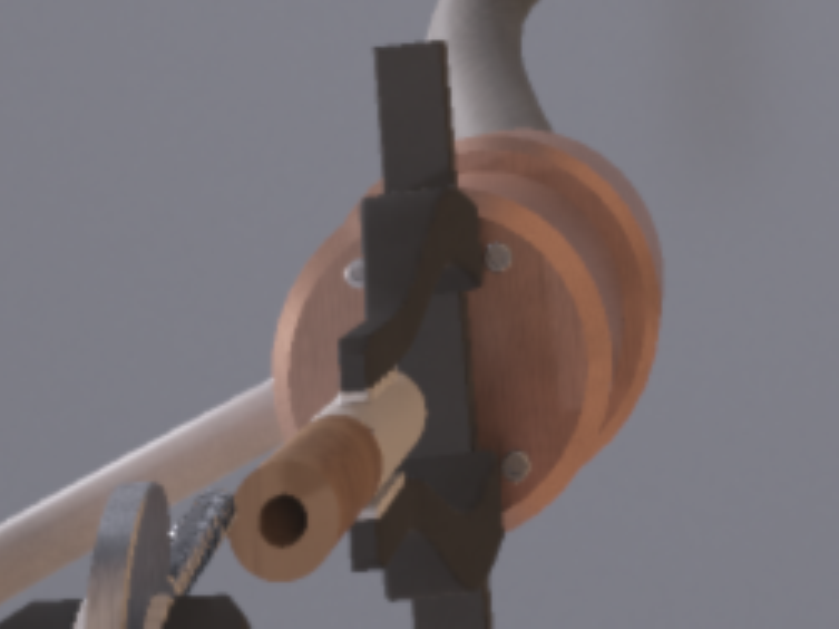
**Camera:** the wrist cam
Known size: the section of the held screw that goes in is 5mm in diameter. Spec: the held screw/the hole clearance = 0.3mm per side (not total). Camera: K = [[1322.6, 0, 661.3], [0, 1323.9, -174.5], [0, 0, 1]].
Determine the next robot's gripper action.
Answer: Swing the held screw's tail end 9 degrees to the left and 2 degrees toward the bottom of the picture, pivoting on its leading end. Move the held screw 6.7 mm to the right and 1.7 mm toward the bottom of the picture. Then push it straight in.

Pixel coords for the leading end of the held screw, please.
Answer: [215, 511]

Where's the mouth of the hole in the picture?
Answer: [283, 520]

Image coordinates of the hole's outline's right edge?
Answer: [307, 521]

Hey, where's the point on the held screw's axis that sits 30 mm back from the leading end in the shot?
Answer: [148, 603]

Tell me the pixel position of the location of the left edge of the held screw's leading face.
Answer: [192, 512]

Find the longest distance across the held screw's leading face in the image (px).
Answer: 50 px

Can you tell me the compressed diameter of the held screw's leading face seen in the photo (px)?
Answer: 44 px

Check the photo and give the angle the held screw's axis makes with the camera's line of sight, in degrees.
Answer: 16 degrees

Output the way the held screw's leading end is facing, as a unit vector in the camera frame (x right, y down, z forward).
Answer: [-0.13, 0.23, 0.96]

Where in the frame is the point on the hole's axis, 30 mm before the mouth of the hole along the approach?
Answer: [182, 627]

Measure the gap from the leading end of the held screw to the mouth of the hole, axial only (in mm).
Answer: 2.7 mm

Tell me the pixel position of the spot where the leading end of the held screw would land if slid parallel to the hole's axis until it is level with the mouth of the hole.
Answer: [223, 504]
